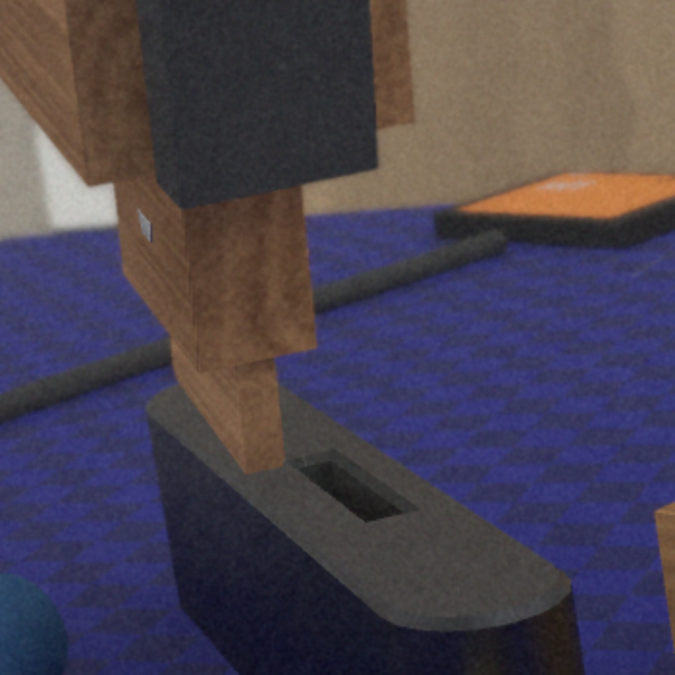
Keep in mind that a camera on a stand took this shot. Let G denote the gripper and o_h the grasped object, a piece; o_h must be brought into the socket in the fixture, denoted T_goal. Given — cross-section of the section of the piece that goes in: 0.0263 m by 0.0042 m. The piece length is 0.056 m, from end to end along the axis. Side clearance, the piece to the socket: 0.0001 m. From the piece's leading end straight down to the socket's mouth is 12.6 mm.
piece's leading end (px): (227, 421)
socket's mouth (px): (349, 483)
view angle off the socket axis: 73 degrees
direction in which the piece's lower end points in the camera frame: [0.13, 0.93, 0.34]
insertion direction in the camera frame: [0.18, 0.97, 0.14]
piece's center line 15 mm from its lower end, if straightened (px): (204, 287)
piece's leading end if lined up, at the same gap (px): (331, 377)
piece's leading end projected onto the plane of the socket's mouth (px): (246, 532)
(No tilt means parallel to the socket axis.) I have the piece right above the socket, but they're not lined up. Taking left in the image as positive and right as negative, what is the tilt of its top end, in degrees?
-3°
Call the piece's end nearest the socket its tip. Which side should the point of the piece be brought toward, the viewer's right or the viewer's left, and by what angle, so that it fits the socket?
The viewer's right, 3°
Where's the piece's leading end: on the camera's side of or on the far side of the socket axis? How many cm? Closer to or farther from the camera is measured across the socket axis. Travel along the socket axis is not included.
camera's side, 1.18 cm
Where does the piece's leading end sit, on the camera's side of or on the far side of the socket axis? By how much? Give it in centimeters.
camera's side, 1.18 cm
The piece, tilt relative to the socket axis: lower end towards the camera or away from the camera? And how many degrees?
away, 11 degrees
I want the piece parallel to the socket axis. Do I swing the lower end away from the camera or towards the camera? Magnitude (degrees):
towards, 11 degrees
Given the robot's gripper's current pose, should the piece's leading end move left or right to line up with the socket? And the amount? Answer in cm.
right, 1.21 cm
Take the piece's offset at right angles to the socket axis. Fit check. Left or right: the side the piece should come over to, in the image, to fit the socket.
Right
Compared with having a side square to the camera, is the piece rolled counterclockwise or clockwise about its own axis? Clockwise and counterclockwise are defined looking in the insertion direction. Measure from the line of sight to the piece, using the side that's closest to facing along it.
counterclockwise
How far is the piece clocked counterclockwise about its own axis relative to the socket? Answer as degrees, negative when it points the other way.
0
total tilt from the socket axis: 12 degrees
